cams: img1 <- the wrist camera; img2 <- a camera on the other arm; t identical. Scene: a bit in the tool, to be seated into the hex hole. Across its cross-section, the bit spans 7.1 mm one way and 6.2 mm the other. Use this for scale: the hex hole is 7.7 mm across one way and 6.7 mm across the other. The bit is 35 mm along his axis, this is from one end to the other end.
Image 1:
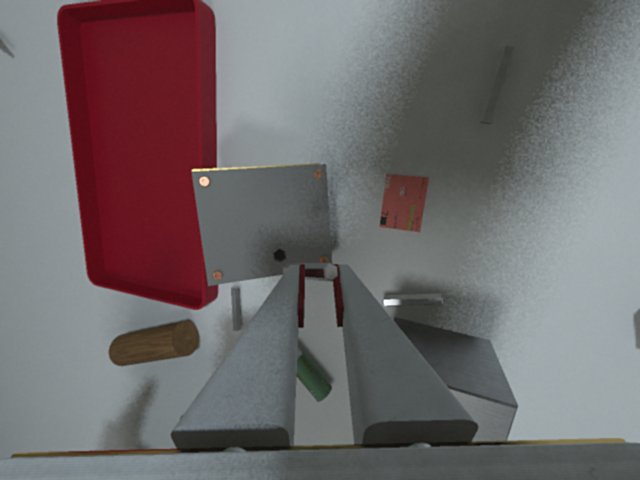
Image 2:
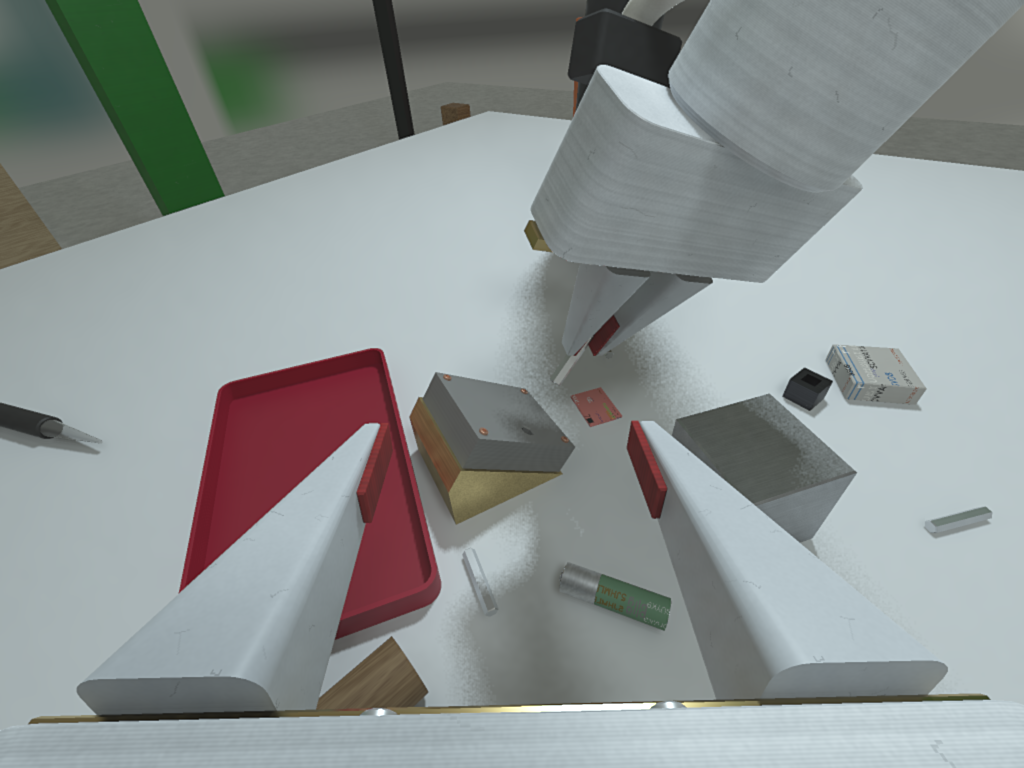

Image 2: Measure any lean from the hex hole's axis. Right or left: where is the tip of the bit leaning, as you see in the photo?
left

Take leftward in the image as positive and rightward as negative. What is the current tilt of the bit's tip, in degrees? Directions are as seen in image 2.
4°

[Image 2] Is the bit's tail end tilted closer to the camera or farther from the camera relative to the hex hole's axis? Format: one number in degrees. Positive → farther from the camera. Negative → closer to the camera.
21

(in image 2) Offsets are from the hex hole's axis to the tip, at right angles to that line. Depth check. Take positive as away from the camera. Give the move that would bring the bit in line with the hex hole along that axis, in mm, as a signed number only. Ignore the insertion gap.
+0.9

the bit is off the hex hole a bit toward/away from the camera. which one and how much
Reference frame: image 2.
toward, 0.9 mm

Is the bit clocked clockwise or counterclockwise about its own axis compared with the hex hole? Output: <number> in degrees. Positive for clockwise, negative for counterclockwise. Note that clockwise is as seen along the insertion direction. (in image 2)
2

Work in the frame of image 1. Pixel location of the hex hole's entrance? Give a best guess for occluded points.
(280, 255)

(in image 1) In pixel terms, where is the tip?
(288, 270)

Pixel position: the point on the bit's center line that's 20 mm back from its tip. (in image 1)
(310, 271)

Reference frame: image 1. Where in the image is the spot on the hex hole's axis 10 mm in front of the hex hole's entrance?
(283, 259)

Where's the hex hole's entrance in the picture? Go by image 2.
(527, 430)

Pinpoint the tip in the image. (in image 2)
(554, 382)

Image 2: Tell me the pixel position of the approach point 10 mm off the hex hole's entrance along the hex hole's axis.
(536, 416)

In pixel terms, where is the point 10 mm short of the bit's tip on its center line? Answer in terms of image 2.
(564, 367)

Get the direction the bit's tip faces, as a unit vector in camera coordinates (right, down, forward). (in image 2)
[-0.57, 0.82, 0.01]

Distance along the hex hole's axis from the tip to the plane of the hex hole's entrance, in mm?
33.0 mm

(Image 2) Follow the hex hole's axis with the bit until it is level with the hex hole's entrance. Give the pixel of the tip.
(526, 430)

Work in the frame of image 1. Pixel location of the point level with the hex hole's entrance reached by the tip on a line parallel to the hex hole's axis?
(278, 255)
